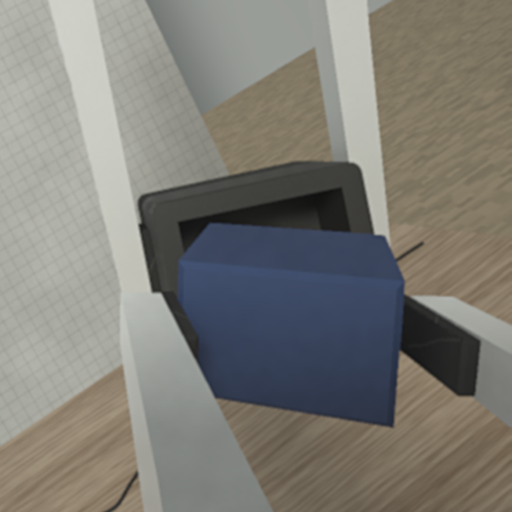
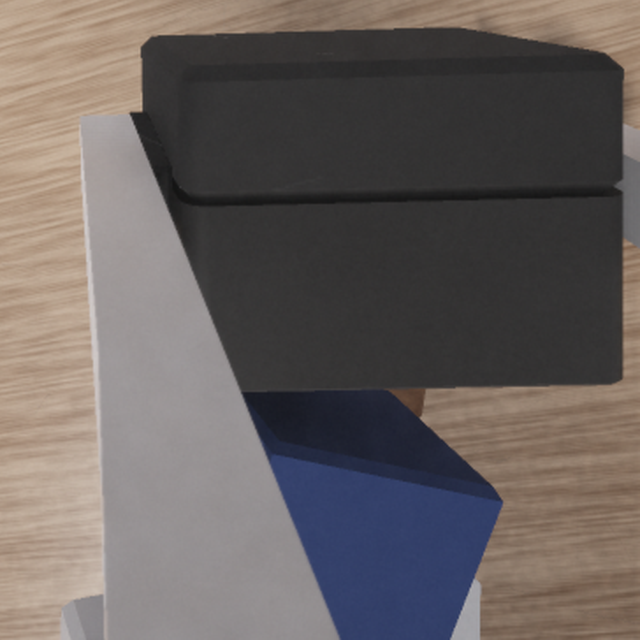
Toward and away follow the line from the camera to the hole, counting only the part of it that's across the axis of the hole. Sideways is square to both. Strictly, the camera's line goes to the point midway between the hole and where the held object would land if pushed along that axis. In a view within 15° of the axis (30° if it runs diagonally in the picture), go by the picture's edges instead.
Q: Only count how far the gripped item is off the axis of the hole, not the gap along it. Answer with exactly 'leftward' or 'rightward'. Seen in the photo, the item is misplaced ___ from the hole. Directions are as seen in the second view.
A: leftward

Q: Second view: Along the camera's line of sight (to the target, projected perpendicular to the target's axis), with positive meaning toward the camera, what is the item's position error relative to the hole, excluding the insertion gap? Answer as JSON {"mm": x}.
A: {"mm": -1.5}

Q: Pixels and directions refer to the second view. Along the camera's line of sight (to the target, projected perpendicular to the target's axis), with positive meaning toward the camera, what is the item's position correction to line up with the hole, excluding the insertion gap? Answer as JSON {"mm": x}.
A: {"mm": 1.5}

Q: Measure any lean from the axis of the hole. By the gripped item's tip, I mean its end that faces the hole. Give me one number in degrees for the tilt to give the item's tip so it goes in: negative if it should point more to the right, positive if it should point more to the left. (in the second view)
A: +19°

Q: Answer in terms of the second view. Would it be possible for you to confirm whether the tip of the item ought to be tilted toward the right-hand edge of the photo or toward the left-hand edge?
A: It ought to be tilted toward the left-hand edge.

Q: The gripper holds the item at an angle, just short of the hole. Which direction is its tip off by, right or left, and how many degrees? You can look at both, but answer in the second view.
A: Right, 19 degrees
